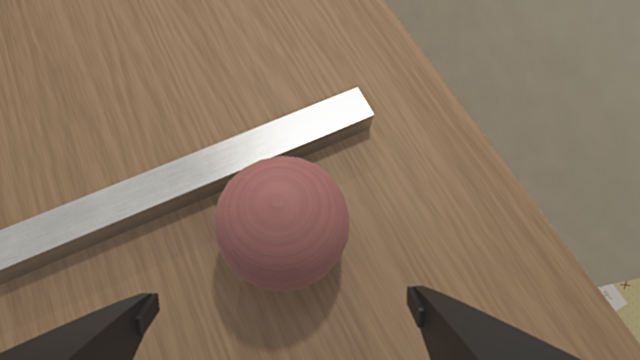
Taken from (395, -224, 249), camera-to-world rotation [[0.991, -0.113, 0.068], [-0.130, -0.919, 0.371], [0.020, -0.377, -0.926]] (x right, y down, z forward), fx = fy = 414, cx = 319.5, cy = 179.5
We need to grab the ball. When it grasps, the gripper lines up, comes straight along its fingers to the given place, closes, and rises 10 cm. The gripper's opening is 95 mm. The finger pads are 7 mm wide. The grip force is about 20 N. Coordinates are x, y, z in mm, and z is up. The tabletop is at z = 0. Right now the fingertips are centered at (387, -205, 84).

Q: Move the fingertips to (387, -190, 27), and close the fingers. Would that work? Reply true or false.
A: false

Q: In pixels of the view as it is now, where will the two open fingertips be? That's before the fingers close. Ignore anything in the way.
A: (196, 283) and (377, 278)
